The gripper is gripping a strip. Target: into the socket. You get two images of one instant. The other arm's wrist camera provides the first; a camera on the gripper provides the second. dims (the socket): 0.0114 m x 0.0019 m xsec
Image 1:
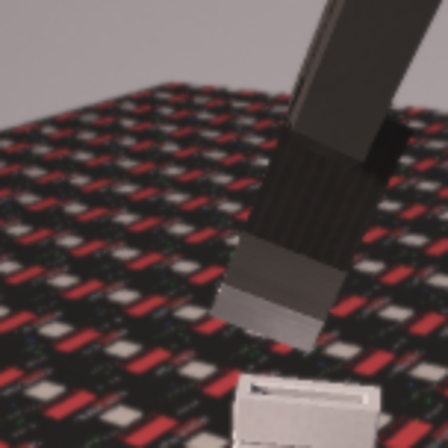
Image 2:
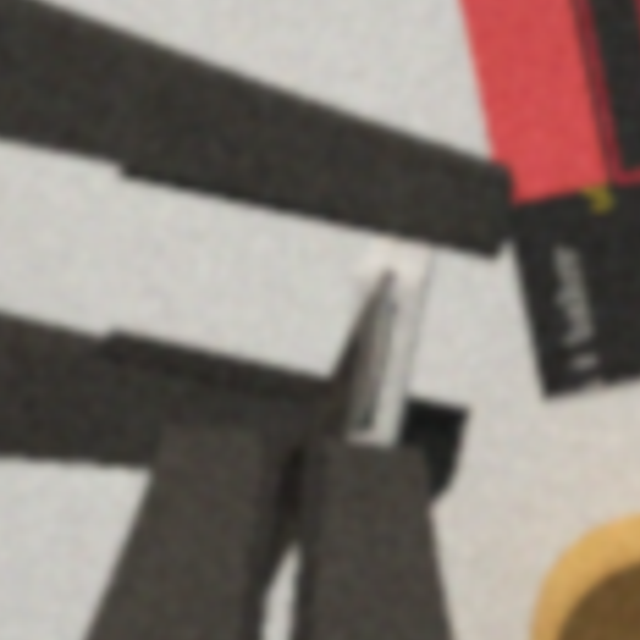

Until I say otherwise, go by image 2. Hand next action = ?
Swing the strip's tail end 5° right and 18° toward the camera, pivoting on its leading end. Shift the strip 0.0053 m away from the camera. Then push it straight in.
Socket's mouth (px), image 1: [309, 392]
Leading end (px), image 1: [260, 332]
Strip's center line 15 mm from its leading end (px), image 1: [314, 205]
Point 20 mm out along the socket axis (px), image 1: [326, 206]
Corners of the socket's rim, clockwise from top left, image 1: [254, 383], [364, 393], [364, 402], [252, 391]
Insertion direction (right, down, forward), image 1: [-0.13, 0.86, 0.50]
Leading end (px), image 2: [380, 329]
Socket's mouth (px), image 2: [372, 373]
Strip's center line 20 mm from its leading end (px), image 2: [299, 482]
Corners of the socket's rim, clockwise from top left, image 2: [373, 300], [397, 305], [370, 444], [346, 440]
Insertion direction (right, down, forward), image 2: [0.01, -0.25, 0.97]
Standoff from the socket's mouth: 0.0062 m
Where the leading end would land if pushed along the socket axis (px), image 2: [387, 308]
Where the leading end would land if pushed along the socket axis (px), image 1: [257, 386]
